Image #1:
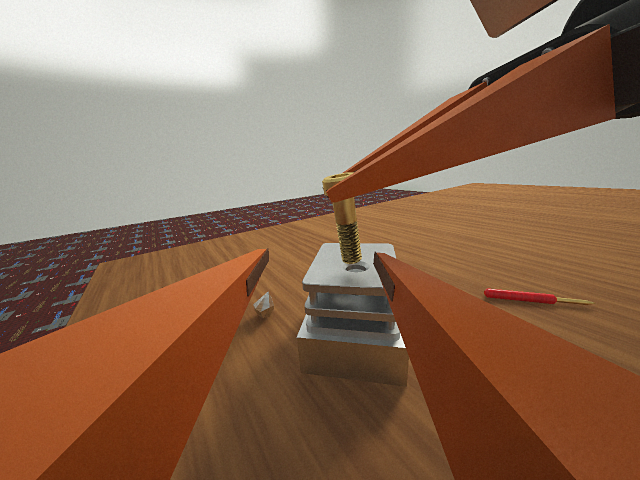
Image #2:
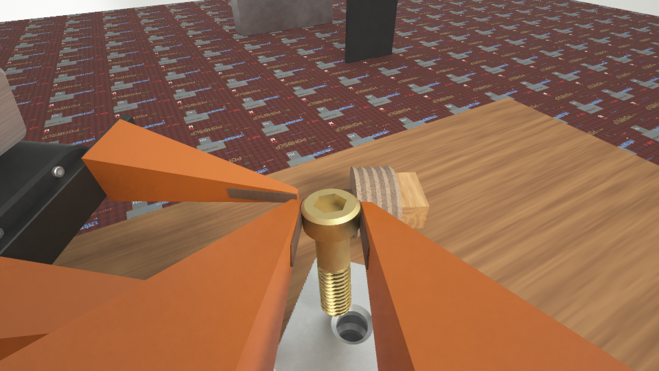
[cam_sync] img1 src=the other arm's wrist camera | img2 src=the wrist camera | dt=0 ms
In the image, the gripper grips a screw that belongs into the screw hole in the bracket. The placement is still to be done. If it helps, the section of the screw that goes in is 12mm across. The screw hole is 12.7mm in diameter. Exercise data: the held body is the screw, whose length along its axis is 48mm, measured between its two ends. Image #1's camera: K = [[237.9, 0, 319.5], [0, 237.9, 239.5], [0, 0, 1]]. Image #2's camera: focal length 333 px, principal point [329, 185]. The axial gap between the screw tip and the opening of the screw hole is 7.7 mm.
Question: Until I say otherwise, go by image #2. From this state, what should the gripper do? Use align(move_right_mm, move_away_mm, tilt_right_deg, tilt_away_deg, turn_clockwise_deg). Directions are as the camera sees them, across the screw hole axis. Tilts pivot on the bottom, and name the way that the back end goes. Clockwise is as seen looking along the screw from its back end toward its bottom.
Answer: align(6.6, -3.2, 3, -7, 0)
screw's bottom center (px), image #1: [351, 259]
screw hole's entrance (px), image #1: [355, 266]
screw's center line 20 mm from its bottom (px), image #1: [347, 227]
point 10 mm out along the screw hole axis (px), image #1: [355, 251]
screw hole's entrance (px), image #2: [352, 323]
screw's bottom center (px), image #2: [336, 304]
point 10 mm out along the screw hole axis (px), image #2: [353, 310]
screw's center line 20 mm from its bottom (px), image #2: [334, 267]
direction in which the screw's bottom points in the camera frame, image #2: [0.05, 0.84, 0.54]
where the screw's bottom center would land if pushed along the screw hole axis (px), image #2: [336, 314]
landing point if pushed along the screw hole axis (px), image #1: [352, 271]

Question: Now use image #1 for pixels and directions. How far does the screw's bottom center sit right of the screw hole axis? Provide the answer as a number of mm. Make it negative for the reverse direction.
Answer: -2.2

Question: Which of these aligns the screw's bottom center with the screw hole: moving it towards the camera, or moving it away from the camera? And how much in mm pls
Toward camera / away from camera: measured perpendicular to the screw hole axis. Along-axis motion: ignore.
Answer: 7.0 mm away
